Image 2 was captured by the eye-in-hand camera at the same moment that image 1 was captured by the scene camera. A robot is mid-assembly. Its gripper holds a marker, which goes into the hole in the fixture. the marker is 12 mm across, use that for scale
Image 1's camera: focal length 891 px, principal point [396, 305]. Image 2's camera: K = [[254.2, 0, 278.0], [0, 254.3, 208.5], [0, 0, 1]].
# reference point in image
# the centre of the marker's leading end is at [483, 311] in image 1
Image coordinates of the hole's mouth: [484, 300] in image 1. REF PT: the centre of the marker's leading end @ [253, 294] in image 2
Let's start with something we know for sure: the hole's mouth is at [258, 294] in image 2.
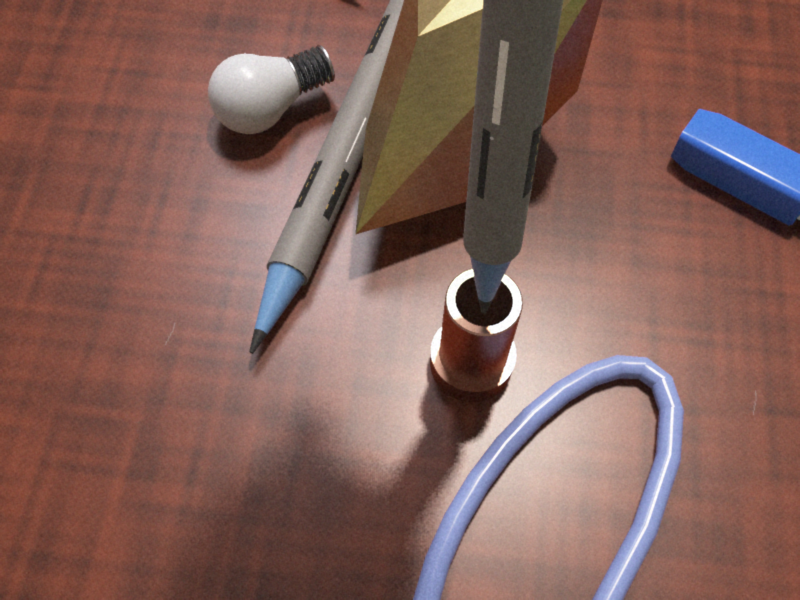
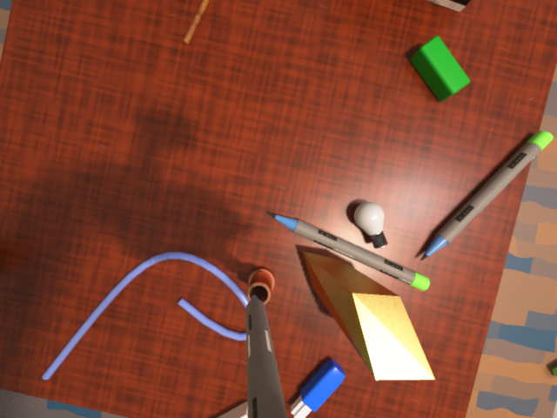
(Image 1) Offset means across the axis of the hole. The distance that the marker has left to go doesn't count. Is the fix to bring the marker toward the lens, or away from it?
Away from the lens, 3.6 mm.
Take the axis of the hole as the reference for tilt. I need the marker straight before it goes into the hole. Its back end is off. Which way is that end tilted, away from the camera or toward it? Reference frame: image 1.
Away from the camera.
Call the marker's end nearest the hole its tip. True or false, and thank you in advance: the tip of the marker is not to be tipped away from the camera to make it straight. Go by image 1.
False
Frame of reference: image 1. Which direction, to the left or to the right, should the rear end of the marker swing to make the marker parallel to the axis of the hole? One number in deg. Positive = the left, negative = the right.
-3
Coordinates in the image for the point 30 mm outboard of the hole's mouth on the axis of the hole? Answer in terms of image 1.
[498, 230]
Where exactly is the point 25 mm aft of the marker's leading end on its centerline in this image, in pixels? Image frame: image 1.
[492, 241]
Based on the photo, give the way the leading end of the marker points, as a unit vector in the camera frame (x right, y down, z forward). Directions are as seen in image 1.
[0.01, 0.58, 0.82]
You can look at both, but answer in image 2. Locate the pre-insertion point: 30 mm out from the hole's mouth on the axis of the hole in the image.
[255, 312]
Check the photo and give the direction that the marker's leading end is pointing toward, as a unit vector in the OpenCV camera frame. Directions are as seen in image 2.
[-0.14, -0.03, 0.99]
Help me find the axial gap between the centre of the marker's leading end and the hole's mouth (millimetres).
1.3
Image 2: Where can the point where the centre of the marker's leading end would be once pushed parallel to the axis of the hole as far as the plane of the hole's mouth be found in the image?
[254, 293]
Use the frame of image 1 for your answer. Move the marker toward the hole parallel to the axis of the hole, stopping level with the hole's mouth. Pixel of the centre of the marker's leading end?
[483, 314]
